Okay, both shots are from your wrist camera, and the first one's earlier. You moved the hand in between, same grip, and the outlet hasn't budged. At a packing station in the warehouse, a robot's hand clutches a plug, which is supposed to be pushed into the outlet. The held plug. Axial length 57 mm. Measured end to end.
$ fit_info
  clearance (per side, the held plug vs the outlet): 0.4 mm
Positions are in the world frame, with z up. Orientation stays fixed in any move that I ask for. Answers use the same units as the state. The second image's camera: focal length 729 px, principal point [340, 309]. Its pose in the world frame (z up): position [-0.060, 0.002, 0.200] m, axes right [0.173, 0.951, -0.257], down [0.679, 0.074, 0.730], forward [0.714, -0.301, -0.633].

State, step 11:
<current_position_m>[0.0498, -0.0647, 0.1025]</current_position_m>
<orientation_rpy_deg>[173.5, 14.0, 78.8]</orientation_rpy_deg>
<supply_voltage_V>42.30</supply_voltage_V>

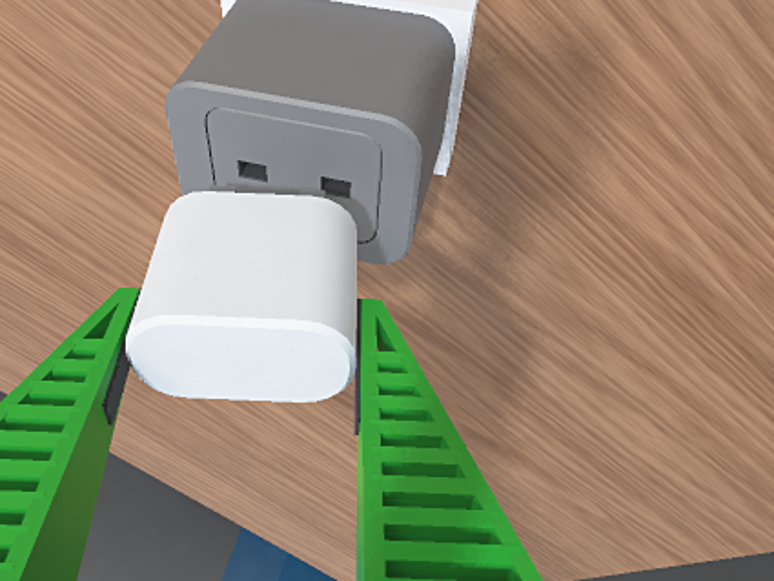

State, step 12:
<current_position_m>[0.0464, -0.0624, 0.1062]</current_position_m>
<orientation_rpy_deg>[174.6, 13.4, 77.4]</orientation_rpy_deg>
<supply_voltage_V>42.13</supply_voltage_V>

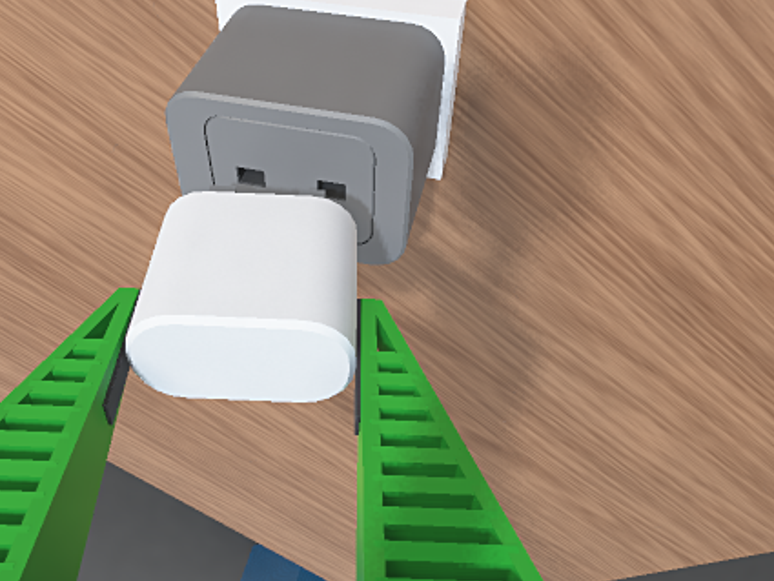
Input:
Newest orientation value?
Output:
[174.6, 13.4, 77.4]
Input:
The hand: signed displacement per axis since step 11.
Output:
[-0.0034, 0.0023, 0.0037]
